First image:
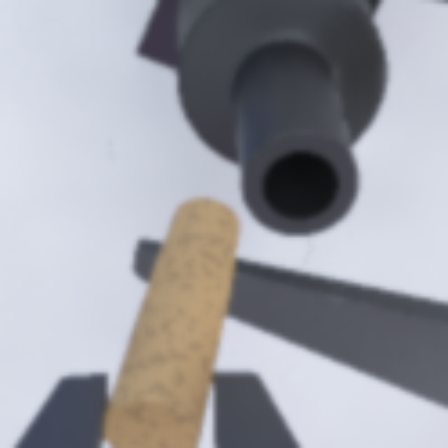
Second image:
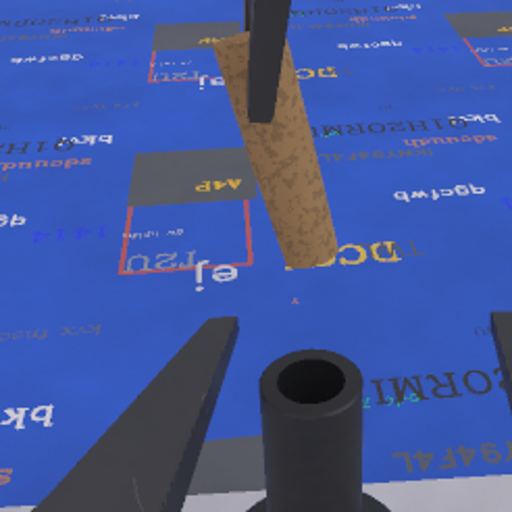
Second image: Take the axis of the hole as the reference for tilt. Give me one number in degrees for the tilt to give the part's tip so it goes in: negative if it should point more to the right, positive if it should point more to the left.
+13°

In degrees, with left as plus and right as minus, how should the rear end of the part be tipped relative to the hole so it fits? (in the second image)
-13°

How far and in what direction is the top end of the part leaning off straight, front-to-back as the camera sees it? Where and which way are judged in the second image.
10° away from the camera

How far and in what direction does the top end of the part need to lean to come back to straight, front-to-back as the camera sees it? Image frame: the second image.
10° toward the camera

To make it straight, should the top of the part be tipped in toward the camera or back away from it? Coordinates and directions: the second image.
It should be tipped 10 degrees in toward the camera.

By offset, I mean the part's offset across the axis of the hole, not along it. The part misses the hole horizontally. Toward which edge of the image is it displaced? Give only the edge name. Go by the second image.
right

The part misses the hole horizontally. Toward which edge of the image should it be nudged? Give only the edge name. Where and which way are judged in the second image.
left

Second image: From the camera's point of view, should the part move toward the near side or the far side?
Toward the near side.
